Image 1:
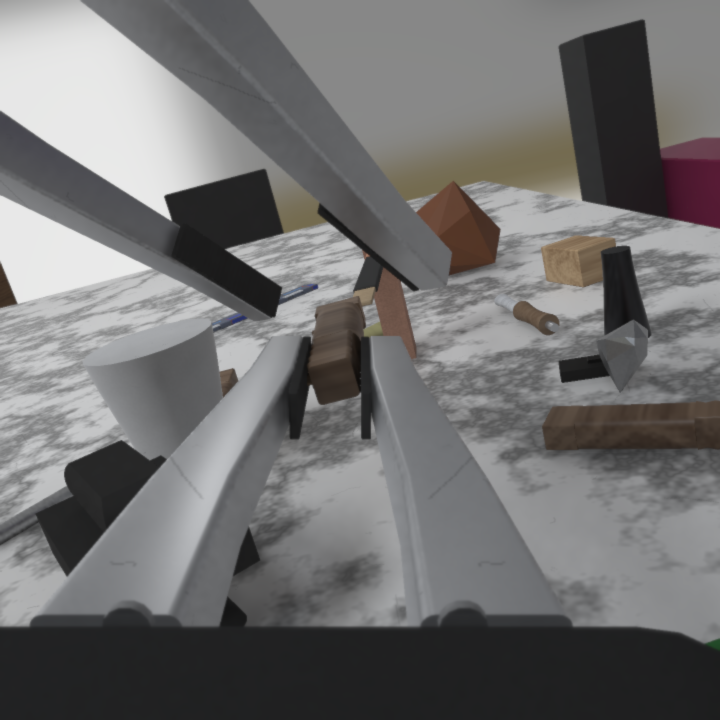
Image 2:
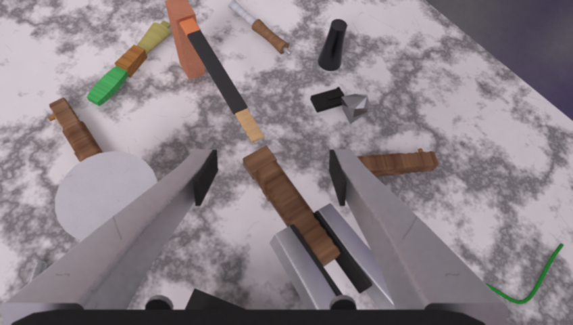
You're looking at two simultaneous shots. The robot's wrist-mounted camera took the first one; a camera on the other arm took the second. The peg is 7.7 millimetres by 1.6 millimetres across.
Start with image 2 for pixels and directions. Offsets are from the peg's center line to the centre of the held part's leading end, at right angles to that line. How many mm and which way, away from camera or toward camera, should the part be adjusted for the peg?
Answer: 2 mm away from the camera.
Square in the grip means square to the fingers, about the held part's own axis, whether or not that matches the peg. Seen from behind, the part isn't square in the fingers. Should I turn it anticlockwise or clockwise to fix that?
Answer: clockwise
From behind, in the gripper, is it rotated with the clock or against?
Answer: against
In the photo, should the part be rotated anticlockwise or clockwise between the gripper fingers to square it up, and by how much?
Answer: It should be rotated 15° clockwise between the fingers.
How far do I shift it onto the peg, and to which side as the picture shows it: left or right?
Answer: 6 mm to the right
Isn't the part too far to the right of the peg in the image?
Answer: No
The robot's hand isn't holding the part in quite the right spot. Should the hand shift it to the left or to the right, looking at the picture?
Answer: It should shift it to the right.
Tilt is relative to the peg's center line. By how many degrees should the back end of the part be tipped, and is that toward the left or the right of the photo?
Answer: 4°, toward the left.
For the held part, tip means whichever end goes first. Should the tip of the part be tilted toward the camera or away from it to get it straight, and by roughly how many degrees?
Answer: Away from the camera, 2°
